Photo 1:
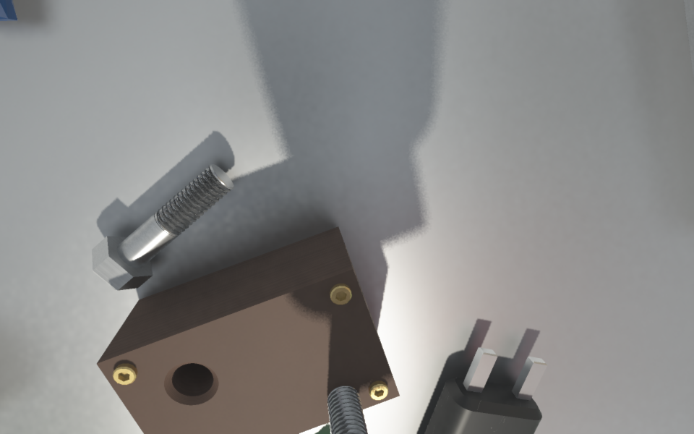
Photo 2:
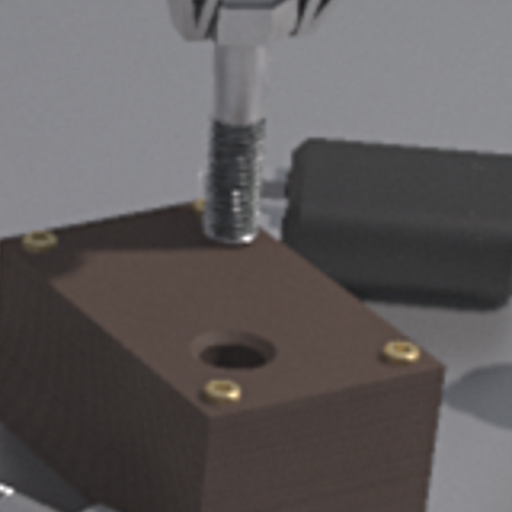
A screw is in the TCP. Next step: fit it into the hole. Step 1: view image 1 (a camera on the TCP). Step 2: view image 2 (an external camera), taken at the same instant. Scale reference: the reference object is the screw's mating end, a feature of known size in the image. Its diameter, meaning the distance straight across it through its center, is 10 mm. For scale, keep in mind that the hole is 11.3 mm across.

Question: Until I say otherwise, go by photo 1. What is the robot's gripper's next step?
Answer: Tilt the screw's rear end 2° further from the camera, pivoting on its leading end. Shift the screw 43.3 mm to the left and 4.7 mm nearer to the camera. Then push it straight in.
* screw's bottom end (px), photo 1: (343, 398)
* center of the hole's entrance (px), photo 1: (191, 384)
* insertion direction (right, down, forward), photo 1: [-0.13, -0.31, 0.94]
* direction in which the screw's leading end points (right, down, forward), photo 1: [-0.12, -0.28, 0.95]
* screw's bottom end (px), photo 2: (230, 231)
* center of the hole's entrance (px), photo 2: (233, 349)
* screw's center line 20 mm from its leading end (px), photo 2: (236, 128)
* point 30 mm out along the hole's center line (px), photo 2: (250, 186)
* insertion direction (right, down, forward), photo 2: [-0.02, 0.83, 0.56]
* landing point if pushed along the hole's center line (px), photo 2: (229, 238)
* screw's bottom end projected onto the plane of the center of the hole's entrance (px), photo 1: (343, 395)
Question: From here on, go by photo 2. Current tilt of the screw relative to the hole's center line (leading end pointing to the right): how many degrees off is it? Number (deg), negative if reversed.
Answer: +2
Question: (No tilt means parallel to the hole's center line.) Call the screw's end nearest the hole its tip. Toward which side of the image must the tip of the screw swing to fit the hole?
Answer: Left
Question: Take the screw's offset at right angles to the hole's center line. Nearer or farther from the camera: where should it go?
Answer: nearer
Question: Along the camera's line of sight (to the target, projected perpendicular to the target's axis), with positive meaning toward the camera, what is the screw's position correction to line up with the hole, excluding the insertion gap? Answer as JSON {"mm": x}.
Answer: {"mm": 43.5}
